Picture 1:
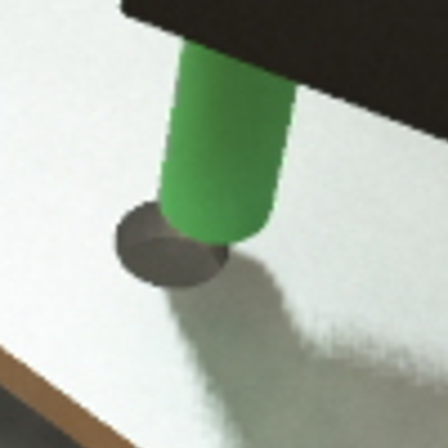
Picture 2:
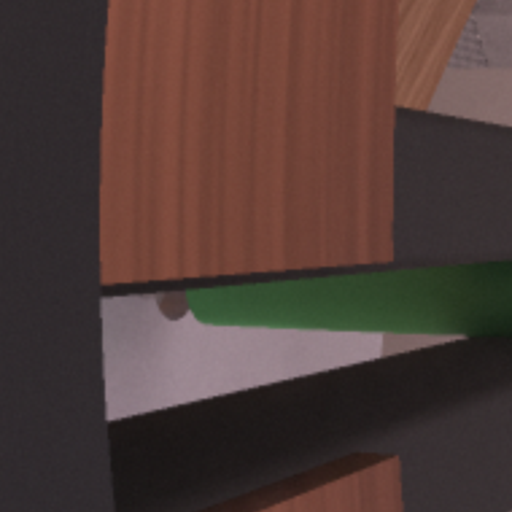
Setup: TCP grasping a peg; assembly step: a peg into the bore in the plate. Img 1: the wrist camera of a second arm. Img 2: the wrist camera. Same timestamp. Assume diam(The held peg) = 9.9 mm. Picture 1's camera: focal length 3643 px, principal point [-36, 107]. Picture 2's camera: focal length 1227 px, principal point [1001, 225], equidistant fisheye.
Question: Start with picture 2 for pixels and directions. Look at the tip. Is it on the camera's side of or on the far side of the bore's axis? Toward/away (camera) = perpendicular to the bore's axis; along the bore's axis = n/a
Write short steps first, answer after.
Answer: Picture 2: tip at [208, 284], bore at [175, 280]
Picture 1: tip at [215, 198], bore at [171, 243]
Let g be the gap along the axis, d the offset away from picture 2's camera, and s the offset downward in picture 2
s ≈ 0.3 mm
In picture 2 it looks 4.4 mm out along the axis: 0.81 g + 0.58 d = 4.4
In picture 1 it looks 3.3 mm across the axis (right is positive): -0.92 d + 0.38 s = 3.3
Solving: g = 7.9 mm, d = -3.5 mm
Answer: Camera's side
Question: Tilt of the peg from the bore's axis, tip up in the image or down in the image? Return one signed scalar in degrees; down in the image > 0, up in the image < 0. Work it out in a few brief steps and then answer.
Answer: Tip at [208, 284]
30 mm back along its center line: [413, 290]
If it were straight, that would be at [418, 292]
The difference has a component of 1.5 px up in the image
At about 8.75 px/mm, that's 1.5 / 8.75 = 0.2 mm
Its back end leans asin(0.2 / 30) = 0° that way
Answer: 0
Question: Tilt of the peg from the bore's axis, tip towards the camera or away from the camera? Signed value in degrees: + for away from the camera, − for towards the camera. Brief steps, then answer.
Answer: Tip at [208, 284]
30 mm back along its center line: [413, 290]
If it were straight, that would be at [418, 292]
The difference has a component of 5.1 px towards the camera
At about 3.46 px/mm, that's 5.1 / 3.46 = 1.5 mm
Its back end leans asin(1.5 / 30) = 3° that way, so its tip points away from the camera
Answer: +3
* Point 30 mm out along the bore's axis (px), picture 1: [195, 8]
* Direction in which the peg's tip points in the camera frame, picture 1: [-0.06, 0.63, 0.77]
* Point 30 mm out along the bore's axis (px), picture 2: [372, 288]
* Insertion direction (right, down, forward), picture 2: [-1.00, -0.01, -0.05]
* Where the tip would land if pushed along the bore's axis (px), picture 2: [160, 282]
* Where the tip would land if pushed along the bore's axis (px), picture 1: [208, 256]
